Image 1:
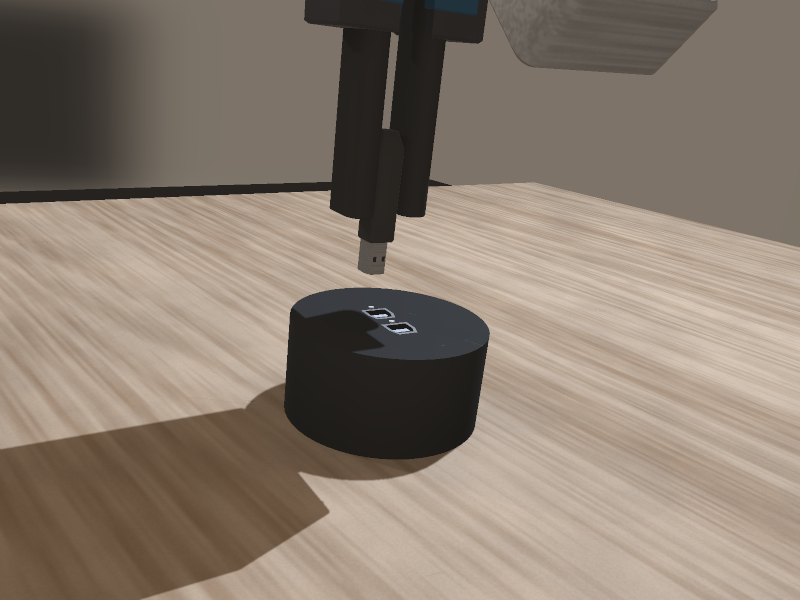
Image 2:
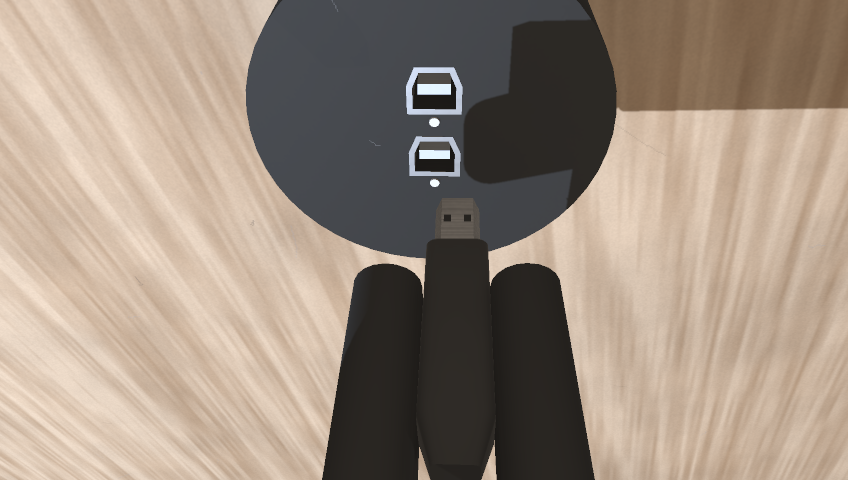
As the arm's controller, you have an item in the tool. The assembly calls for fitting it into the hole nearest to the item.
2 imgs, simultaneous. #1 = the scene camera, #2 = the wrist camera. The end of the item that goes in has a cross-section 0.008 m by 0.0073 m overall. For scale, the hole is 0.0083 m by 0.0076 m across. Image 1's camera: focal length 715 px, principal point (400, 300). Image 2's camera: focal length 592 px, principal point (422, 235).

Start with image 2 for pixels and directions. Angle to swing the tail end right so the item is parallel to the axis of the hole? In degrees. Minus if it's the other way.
0
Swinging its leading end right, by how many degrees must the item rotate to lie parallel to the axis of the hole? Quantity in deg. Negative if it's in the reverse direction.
0
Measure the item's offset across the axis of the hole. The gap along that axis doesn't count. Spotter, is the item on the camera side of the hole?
No
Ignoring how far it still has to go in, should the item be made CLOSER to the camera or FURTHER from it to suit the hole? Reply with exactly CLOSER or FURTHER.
CLOSER
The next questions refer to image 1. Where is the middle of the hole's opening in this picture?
(379, 313)
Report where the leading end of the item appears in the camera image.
(372, 271)
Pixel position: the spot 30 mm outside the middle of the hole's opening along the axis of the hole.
(388, 235)
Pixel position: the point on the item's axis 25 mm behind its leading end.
(379, 203)
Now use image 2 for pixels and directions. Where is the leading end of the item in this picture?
(457, 212)
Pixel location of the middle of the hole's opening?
(434, 156)
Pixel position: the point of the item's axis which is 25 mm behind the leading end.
(456, 317)
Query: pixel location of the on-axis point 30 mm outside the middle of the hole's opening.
(429, 261)
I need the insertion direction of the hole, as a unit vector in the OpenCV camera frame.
[0.04, -0.69, 0.72]
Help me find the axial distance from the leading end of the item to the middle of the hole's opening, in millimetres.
16.3 mm
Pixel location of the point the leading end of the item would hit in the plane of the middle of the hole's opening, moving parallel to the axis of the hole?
(457, 160)
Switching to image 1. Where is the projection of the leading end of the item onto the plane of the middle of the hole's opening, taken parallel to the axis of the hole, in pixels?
(367, 314)
